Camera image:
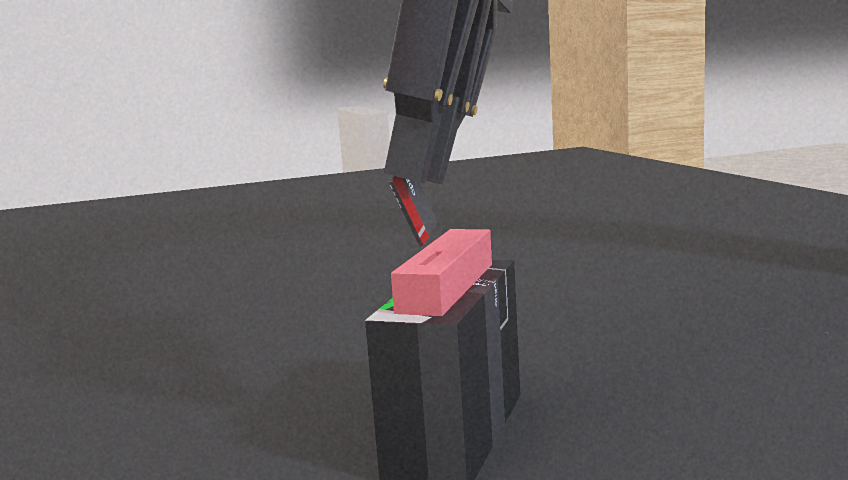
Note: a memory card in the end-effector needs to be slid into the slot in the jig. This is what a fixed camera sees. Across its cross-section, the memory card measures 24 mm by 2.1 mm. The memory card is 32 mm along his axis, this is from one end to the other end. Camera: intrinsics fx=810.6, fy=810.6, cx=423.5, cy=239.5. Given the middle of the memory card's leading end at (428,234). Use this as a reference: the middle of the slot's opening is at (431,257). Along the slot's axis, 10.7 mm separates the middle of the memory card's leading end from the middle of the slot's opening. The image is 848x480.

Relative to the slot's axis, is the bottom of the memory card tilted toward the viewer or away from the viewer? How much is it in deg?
7 degrees away
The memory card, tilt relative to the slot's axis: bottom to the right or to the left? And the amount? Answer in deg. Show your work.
Bottom at (428,234)
20 mm back along its center line: (410,195)
If it were straight, that would be at (425,190)
The difference has a component of 15.7 px to the left
At about 2.26 px/mm, that's 15.7 / 2.26 = 6.9 mm
Its rear end leans asin(6.9 / 20) = 20° that way, so its bottom points to the right
So: 20 degrees right
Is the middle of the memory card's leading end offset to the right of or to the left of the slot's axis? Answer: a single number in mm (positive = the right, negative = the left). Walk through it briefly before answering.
Bottom at (428,234), slot at (431,257)
Gap along the axis ≈ 10.7 mm
Pushed straight in, it lands at (430,257)
Its miss has a component of 0.5 px to the left
Scale that way ≈ 2.22 px/mm
Offset = 0.5 / 2.22 = 0.2 mm
So: -0.2
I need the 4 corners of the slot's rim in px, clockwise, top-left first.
(418,264), (436,250), (443,250), (425,265)
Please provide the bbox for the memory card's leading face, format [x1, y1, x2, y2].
[419, 222, 437, 246]
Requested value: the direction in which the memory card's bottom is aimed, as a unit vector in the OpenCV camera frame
[0.41, 0.86, 0.31]
